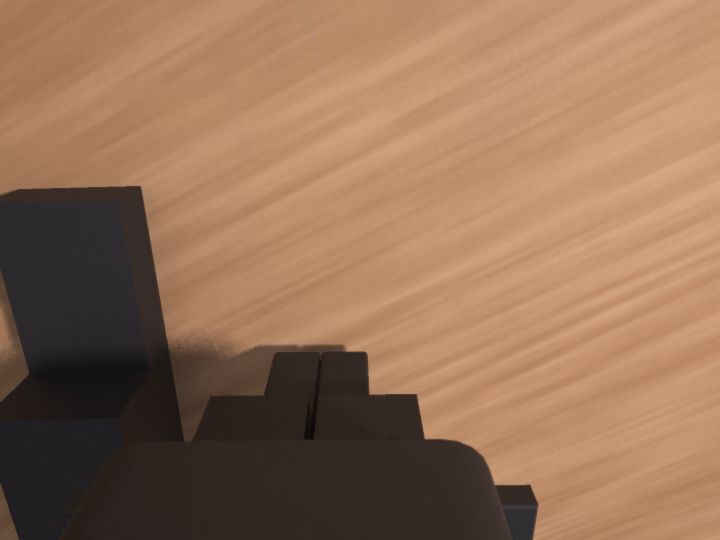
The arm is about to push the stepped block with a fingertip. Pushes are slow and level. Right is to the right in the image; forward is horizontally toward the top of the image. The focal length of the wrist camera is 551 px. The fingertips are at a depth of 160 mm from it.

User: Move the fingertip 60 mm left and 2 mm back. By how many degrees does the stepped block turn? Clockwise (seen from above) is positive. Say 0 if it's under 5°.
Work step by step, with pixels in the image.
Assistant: The push goes from (321, 363) to (113, 370).
In the image, it goes mostly left.
The center of mass is at (93, 382). Projected to the push's height, it's at (103, 370).
The push's line passes through the center of mass.
Pushing left, through the center of mass, slides it with almost no turn.
Answer: 0

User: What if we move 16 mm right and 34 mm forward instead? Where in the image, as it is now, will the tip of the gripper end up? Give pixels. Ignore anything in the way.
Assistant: (378, 253)
